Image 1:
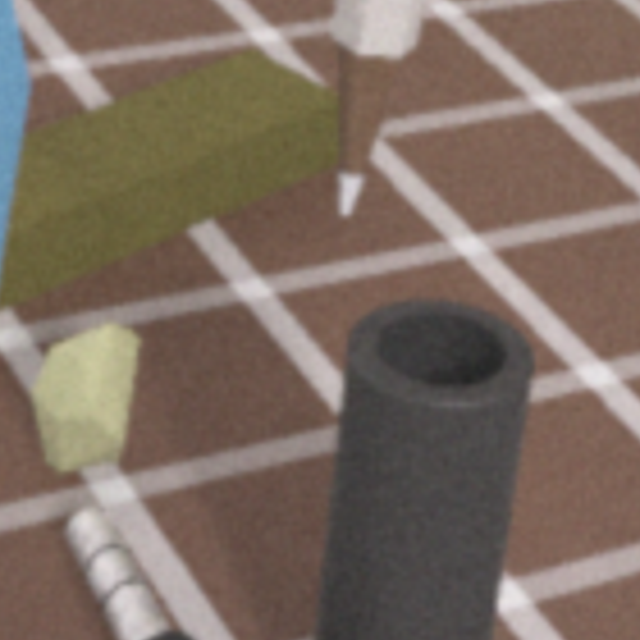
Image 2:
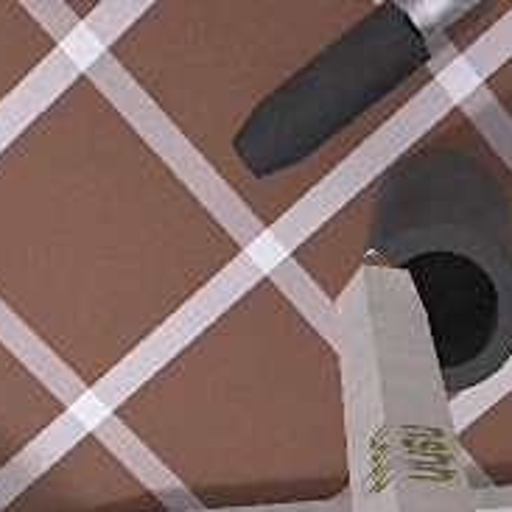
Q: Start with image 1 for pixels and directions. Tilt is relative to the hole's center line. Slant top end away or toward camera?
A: toward
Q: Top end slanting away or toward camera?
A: away
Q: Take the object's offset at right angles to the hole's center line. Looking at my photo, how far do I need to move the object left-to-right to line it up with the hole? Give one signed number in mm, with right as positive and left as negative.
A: +13.1 mm
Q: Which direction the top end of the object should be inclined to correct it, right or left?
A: It should be inclined to the left.
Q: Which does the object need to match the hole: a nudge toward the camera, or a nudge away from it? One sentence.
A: It needs a nudge away from the camera.
